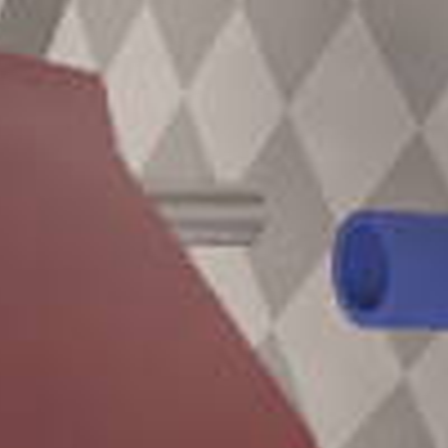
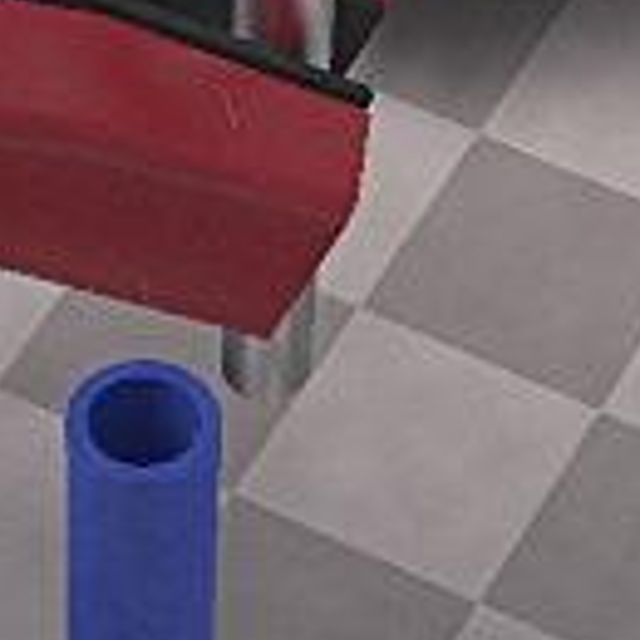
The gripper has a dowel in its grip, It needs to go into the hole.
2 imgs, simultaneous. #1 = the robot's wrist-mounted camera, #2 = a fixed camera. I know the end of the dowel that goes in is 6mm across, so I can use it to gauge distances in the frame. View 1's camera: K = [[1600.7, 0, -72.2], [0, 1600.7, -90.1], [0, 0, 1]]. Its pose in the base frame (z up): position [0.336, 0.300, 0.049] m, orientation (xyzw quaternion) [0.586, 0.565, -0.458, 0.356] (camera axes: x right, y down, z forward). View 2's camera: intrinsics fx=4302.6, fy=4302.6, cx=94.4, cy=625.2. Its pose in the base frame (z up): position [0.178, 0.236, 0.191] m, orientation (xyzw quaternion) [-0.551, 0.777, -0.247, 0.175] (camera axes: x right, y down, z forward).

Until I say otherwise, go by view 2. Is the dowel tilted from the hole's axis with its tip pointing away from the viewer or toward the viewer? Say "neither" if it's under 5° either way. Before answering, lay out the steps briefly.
If it were straight, the dowel would be seen about 39° from end-on
It's seen about 39° from end-on
Its rear end leans 39 - 39 = 0°
Answer: neither
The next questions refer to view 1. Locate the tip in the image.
(248, 214)
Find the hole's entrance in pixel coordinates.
(364, 268)
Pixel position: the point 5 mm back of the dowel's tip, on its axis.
(201, 212)
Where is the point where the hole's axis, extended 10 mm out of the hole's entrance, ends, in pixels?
(268, 265)
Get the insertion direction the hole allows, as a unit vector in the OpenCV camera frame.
[0.94, 0.10, 0.33]
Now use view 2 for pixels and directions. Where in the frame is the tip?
(265, 365)
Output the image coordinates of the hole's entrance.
(143, 420)
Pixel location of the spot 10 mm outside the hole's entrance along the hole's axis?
(144, 327)
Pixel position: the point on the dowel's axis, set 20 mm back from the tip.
(275, 164)
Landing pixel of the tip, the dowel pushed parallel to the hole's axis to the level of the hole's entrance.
(261, 438)
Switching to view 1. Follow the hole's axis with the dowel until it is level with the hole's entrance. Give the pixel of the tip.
(321, 217)
